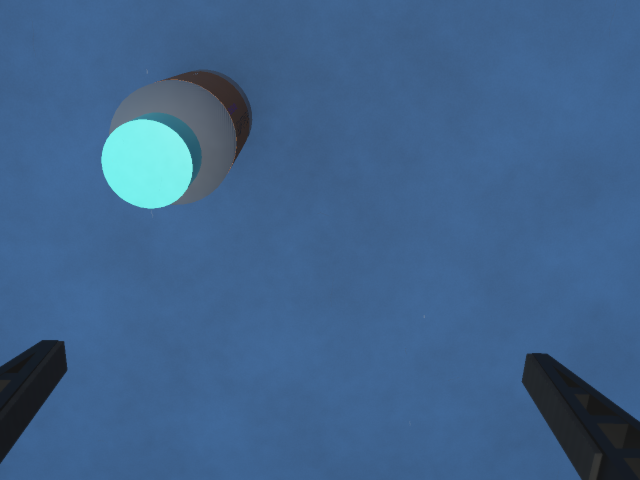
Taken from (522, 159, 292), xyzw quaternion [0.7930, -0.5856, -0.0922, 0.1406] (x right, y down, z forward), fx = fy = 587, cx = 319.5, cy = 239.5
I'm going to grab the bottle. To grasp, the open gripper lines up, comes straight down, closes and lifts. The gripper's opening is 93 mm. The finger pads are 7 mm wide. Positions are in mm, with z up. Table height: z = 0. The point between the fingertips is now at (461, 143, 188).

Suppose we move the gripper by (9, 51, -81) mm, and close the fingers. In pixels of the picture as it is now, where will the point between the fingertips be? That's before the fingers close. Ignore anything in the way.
(155, 164)

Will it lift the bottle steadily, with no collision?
Yes

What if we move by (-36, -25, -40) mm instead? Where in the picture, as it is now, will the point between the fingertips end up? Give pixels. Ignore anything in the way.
(346, 414)

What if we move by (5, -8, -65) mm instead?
(332, 241)

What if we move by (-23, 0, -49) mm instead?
(278, 338)

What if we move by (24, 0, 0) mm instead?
(331, 257)

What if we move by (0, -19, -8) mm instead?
(380, 364)

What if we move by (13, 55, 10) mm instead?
(11, 246)

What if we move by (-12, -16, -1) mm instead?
(353, 425)
